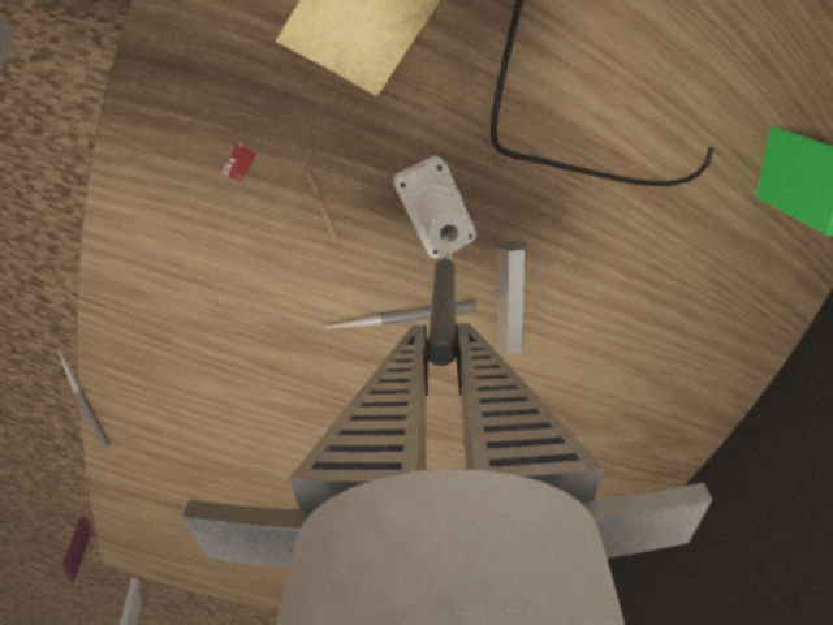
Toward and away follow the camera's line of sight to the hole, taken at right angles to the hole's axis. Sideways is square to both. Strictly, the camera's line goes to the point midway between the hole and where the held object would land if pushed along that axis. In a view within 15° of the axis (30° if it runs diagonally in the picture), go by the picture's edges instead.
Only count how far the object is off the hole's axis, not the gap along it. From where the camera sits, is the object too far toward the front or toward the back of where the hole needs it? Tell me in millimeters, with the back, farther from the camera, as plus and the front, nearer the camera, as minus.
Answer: -1.8 mm
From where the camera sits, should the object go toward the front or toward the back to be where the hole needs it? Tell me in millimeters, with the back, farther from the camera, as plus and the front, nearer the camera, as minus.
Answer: +1.8 mm
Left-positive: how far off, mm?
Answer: 2.6 mm
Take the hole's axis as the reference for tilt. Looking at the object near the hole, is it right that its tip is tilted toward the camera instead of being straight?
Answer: No
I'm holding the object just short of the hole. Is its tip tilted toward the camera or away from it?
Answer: Away from the camera.
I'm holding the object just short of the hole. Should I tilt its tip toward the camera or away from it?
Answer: Toward the camera.
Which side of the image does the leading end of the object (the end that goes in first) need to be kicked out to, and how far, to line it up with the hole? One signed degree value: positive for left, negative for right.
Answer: 8.8°
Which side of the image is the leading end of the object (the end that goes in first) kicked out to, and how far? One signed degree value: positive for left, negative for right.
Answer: -8.8°
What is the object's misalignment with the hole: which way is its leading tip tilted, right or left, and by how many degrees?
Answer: Right, 8.8 degrees
